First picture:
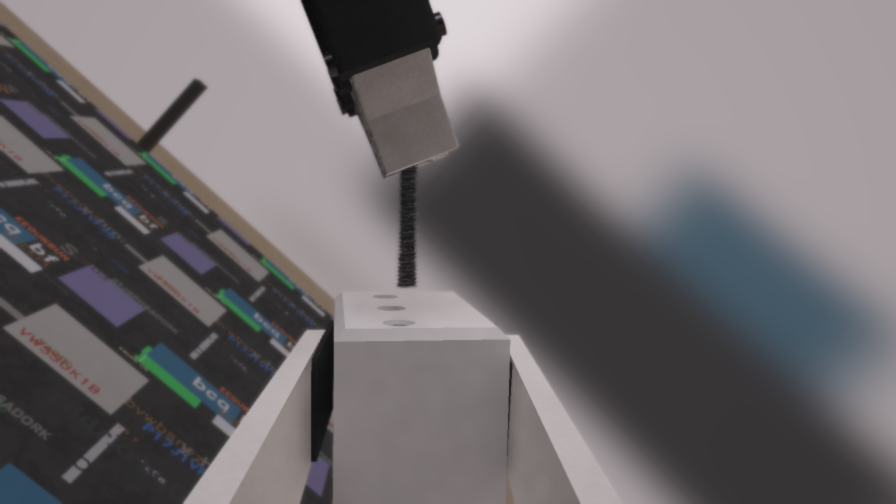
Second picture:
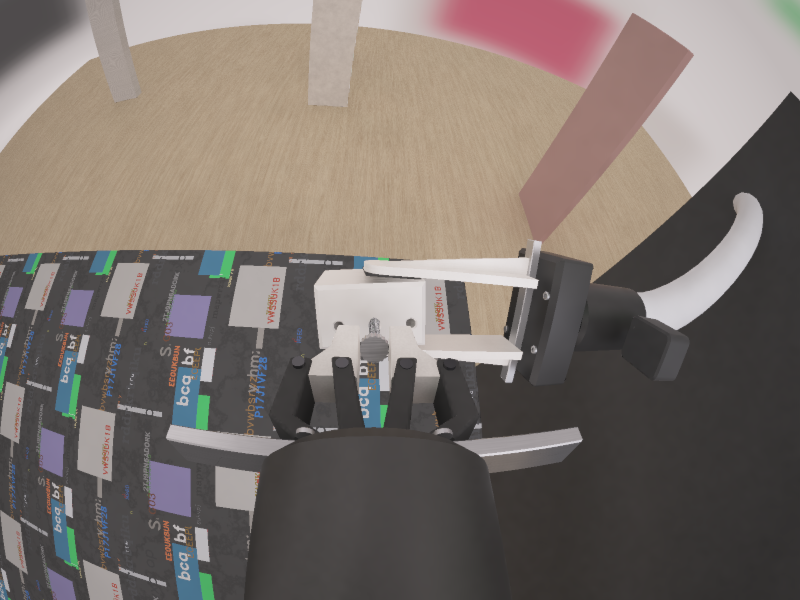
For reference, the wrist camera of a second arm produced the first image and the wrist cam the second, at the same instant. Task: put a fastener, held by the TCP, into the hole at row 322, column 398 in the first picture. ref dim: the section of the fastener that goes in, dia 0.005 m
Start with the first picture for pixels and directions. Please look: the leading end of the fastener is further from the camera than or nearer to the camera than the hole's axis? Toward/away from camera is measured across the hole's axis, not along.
Further

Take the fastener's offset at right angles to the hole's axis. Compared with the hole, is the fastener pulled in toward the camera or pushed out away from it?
Pushed out

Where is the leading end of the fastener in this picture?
(406, 286)

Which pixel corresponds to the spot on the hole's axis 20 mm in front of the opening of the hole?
(400, 224)

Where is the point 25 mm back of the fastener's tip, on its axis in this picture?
(408, 178)

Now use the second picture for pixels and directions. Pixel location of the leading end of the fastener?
(374, 322)

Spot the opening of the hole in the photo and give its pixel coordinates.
(410, 323)

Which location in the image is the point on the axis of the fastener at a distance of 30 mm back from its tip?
(374, 347)

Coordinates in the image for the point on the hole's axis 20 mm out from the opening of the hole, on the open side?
(416, 338)

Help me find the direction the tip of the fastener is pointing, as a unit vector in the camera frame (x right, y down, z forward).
[-0.07, -0.29, 0.95]

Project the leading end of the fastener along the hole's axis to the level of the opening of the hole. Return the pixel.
(374, 318)

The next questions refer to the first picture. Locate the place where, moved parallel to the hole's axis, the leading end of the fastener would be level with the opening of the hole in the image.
(406, 308)
